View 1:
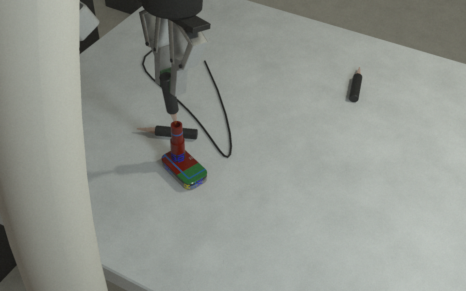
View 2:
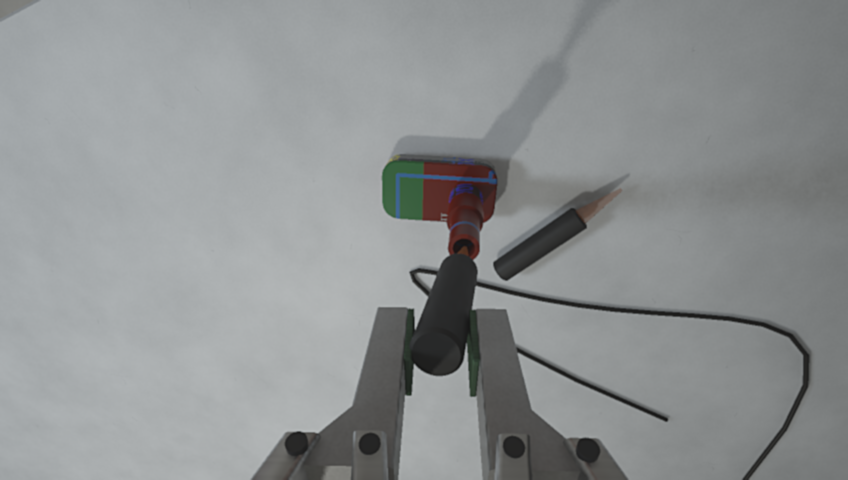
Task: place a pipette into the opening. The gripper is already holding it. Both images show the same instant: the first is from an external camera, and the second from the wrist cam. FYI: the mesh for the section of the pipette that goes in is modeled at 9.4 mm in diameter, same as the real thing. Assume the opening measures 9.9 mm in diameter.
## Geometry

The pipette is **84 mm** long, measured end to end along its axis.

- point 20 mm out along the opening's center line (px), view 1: (175, 112)
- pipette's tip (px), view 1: (175, 123)
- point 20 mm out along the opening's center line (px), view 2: (462, 272)

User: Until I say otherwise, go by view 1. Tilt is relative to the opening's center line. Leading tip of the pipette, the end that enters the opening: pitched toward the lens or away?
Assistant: Away

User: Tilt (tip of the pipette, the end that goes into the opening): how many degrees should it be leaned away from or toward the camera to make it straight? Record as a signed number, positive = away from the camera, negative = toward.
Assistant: -9.0°
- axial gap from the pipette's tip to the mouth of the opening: 1.6 mm

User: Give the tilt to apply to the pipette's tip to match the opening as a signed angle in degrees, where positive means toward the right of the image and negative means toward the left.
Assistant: -5.1°

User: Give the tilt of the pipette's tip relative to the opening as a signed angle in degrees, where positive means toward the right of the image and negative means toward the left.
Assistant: +5.1°
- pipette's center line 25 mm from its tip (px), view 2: (459, 269)
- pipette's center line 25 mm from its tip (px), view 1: (172, 110)
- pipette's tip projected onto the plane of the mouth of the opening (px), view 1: (175, 124)

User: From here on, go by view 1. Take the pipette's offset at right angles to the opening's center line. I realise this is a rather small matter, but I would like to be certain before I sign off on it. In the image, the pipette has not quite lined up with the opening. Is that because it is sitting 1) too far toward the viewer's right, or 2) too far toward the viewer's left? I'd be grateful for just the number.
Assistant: 2
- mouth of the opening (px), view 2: (463, 248)
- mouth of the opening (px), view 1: (176, 124)
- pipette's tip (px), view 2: (464, 248)
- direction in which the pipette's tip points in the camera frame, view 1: [0.04, 0.58, 0.81]
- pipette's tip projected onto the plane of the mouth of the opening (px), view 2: (465, 246)
